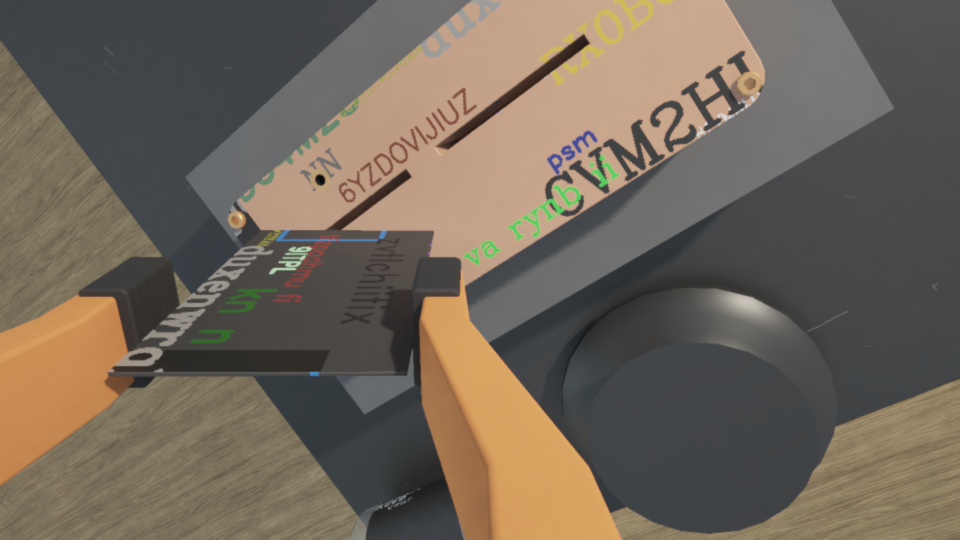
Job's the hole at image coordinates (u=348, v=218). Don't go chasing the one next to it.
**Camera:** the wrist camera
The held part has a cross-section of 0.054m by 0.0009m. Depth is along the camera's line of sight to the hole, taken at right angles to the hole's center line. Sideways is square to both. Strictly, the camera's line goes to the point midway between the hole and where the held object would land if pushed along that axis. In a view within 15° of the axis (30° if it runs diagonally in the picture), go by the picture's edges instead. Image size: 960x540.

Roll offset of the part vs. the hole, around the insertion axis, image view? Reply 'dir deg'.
cw 37
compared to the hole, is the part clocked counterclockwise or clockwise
clockwise
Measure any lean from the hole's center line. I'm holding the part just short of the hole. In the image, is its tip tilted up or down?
Up
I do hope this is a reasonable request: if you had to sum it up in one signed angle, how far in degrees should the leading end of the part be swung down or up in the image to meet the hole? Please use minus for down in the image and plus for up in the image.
-10°
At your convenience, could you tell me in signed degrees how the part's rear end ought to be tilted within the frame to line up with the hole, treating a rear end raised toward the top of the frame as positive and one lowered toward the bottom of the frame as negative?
+10°
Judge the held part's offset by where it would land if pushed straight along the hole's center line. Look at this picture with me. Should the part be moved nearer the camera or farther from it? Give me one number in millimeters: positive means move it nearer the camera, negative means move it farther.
-8.1 mm
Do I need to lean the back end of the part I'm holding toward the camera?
No.
